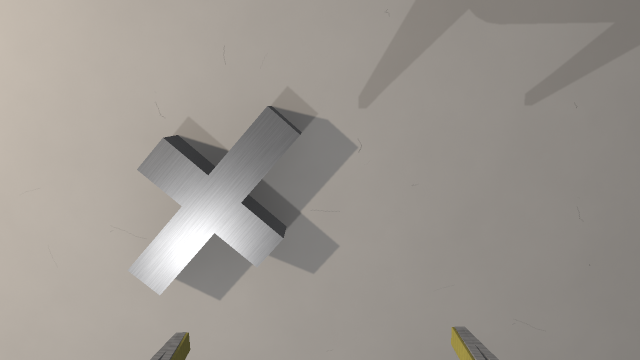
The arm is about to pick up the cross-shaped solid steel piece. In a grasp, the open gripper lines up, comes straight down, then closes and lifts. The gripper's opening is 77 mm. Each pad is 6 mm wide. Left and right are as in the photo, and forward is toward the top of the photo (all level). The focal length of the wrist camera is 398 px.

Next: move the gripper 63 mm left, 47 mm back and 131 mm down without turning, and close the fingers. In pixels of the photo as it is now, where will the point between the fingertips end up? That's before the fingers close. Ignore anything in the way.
(220, 290)

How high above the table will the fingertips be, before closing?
15 mm

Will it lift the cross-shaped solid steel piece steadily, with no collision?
No.

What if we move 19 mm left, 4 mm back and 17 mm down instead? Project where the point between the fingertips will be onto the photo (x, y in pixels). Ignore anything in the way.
(265, 321)

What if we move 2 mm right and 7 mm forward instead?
(328, 317)
